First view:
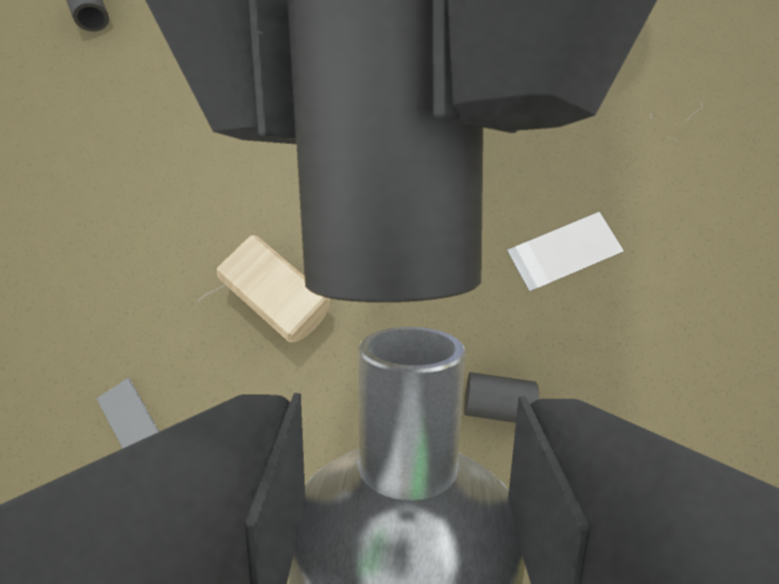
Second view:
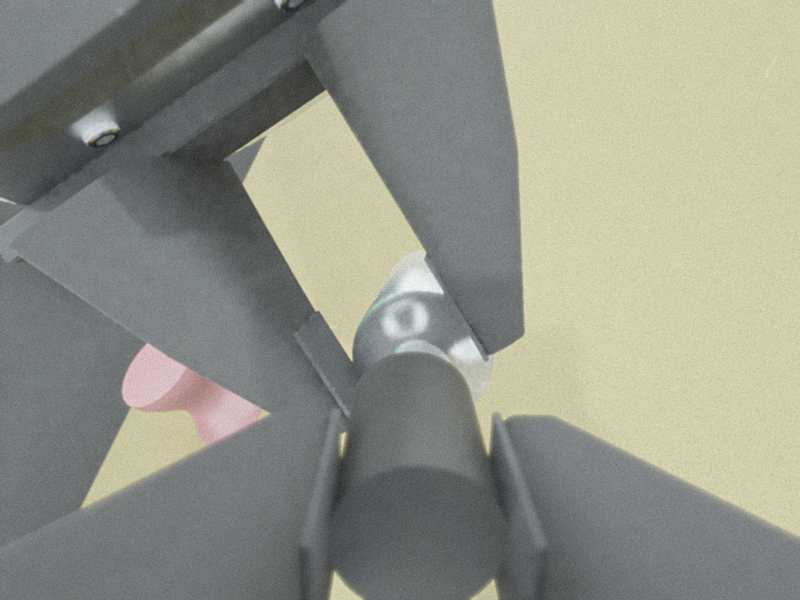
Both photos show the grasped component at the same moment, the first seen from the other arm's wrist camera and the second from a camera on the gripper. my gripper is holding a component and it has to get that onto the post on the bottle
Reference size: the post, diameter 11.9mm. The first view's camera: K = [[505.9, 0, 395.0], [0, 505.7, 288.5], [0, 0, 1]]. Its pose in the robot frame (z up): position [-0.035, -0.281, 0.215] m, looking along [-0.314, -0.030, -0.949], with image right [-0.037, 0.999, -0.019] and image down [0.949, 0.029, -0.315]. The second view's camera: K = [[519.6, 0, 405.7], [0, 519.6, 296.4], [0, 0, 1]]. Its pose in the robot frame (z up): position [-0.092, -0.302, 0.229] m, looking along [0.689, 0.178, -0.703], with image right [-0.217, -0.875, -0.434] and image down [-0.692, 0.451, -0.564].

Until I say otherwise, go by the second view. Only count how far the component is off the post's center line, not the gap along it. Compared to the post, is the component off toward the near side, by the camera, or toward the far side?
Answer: Toward the near side, 4 mm.

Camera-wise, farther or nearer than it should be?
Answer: Nearer

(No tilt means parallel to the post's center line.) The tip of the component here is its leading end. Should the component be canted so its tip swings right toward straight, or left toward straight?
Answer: Right

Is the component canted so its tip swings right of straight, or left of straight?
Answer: Left

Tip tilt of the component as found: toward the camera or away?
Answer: As found, the tip is tilted 3° toward the camera.
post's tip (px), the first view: (411,345)
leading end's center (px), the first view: (393,283)
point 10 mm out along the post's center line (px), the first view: (414,258)
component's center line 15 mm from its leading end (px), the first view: (389,125)
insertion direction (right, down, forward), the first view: [-0.02, 0.95, 0.30]
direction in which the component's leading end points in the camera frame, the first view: [0.02, 0.98, 0.20]
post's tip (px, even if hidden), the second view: (415,407)
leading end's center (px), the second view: (412,405)
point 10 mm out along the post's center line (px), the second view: (410,438)
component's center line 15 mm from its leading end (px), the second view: (414,469)
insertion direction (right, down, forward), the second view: [0.08, -0.23, 0.97]
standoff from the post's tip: 0.008 m
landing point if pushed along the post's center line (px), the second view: (415,383)
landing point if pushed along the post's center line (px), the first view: (391,359)
